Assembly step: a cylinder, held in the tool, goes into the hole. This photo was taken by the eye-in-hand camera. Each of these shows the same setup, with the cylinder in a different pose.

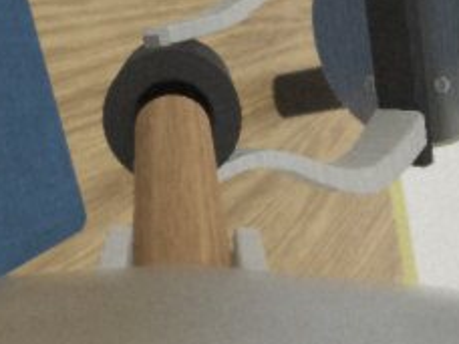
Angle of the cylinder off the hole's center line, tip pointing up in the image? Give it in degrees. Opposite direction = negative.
16
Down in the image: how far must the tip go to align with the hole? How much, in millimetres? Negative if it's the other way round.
-0.4
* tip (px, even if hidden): (172, 124)

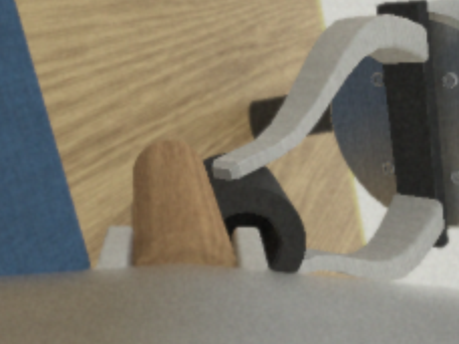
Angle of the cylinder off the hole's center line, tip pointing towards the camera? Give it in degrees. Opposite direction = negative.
0
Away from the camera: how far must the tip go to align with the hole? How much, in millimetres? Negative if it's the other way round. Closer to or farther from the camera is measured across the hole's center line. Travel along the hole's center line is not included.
26.2
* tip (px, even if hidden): (168, 172)

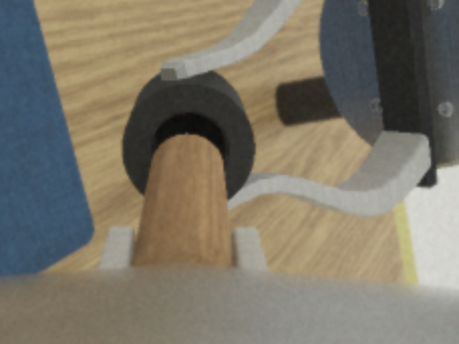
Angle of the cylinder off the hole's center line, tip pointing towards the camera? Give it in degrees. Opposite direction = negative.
2
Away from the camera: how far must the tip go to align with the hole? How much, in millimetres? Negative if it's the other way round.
-2.4
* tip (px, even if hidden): (187, 166)

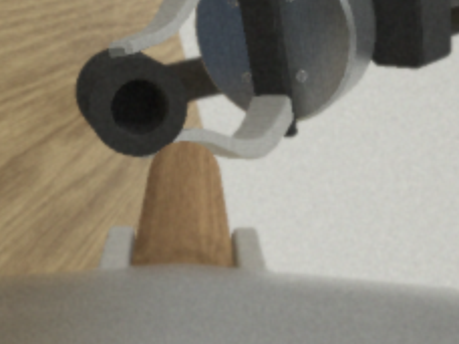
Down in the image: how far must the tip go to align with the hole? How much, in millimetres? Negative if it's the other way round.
-2.8
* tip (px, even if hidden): (184, 173)

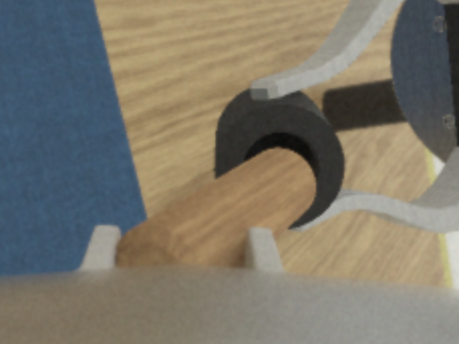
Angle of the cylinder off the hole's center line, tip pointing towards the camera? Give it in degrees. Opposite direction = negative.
-8
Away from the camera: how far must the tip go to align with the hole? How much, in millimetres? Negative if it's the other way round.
0.0
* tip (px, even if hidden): (283, 181)

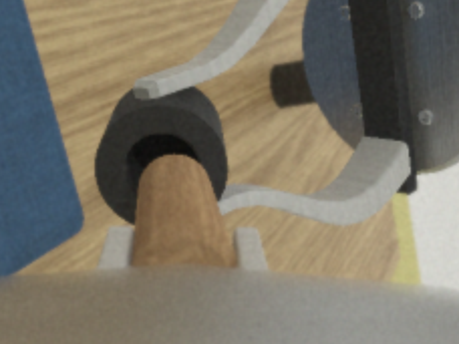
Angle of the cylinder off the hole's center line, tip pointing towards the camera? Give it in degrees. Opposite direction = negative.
-7
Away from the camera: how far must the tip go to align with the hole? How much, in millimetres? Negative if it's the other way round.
-2.2
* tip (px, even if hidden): (174, 187)

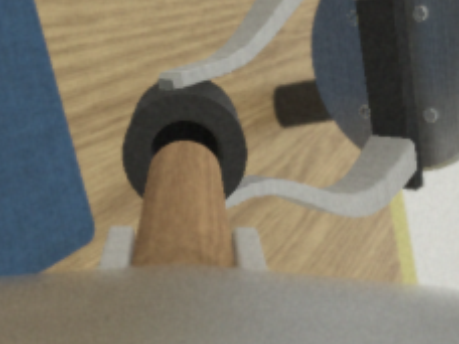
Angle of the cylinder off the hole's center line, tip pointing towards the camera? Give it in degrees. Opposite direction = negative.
0
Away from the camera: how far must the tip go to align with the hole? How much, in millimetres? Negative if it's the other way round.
0.0
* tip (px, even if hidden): (184, 173)
